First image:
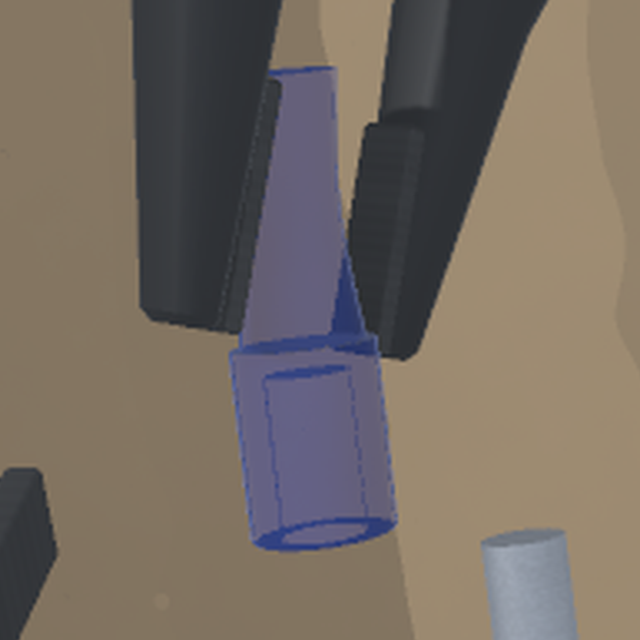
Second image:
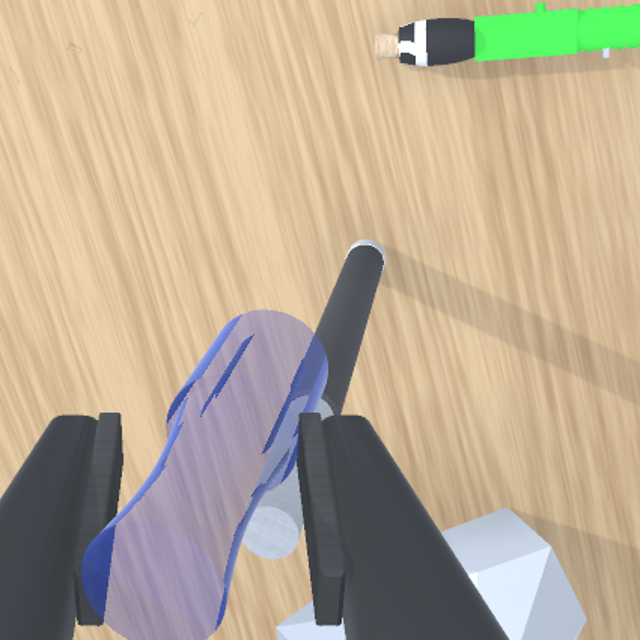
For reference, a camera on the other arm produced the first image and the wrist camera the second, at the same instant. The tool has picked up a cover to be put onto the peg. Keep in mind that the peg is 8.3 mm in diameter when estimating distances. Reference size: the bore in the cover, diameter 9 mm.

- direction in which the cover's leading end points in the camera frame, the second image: [0.26, -0.37, 0.89]
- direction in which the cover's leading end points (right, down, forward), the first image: [0.10, 0.99, 0.11]
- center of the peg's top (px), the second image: x=269, y=533

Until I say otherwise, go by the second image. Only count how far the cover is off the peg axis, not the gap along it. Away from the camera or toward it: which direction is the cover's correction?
Away from the camera.
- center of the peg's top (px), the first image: x=523, y=537
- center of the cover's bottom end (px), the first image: x=325, y=533
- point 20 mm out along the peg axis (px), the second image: x=238, y=618

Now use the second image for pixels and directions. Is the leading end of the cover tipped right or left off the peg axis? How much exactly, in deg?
right, 1°
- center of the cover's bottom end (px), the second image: x=269, y=364
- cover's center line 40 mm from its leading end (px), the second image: x=180, y=534
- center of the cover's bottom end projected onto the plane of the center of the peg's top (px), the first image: x=326, y=538
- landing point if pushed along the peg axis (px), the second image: x=270, y=362
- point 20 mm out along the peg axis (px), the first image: x=497, y=334
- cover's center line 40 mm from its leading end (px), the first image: x=280, y=153

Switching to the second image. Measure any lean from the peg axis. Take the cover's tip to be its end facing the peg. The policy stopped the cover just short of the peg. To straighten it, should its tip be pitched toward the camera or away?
Its tip should be pitched away from the camera.

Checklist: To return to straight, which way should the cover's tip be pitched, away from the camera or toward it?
The tip should be pitched 3° away from the camera.

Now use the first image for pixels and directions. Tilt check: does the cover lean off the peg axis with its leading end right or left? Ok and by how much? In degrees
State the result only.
left, 1°
